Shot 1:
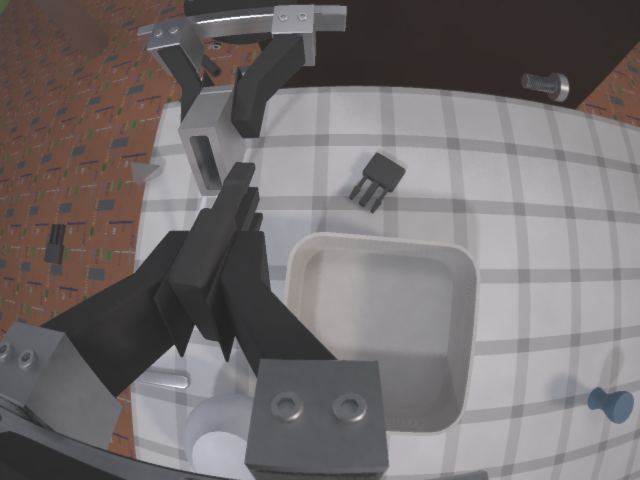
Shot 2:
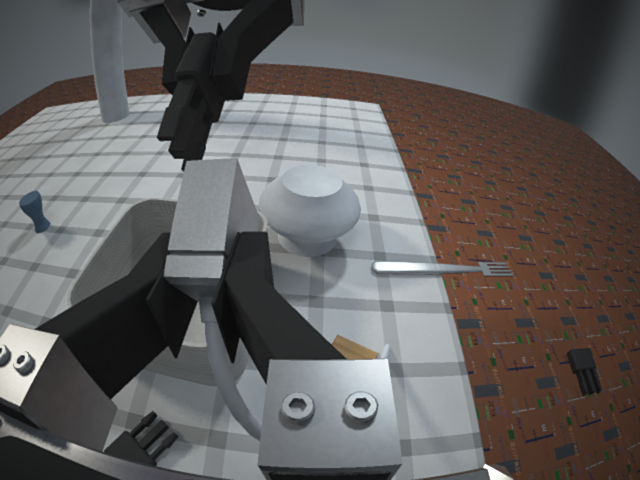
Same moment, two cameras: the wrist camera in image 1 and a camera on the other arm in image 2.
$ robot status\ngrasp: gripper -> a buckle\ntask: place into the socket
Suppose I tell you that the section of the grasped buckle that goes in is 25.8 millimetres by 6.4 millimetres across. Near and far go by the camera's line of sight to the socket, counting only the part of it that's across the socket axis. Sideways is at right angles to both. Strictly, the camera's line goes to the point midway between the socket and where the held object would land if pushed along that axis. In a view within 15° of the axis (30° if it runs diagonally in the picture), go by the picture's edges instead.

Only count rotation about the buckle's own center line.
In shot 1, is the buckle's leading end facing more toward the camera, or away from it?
away
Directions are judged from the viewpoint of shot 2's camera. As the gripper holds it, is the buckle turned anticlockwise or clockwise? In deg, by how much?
0 degrees
